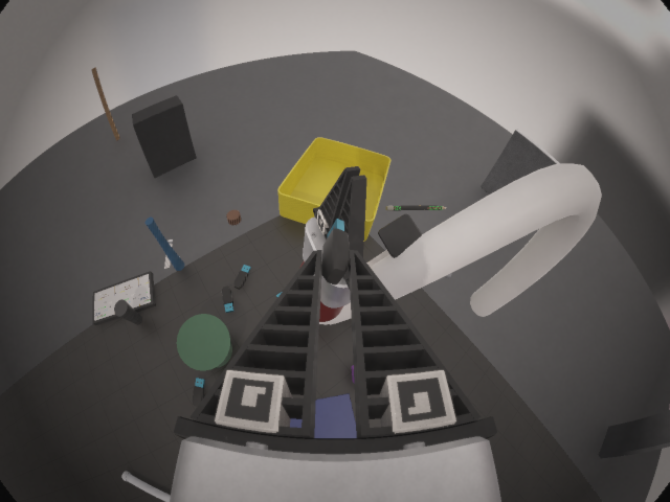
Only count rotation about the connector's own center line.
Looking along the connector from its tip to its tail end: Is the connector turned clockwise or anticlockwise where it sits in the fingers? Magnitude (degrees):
27 degrees anticlockwise
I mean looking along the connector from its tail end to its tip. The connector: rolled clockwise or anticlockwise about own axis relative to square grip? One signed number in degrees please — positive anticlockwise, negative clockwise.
-27
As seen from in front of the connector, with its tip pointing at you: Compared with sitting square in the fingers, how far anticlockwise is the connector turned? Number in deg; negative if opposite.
27
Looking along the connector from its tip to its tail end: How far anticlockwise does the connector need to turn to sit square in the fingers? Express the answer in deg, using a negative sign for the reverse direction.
-27
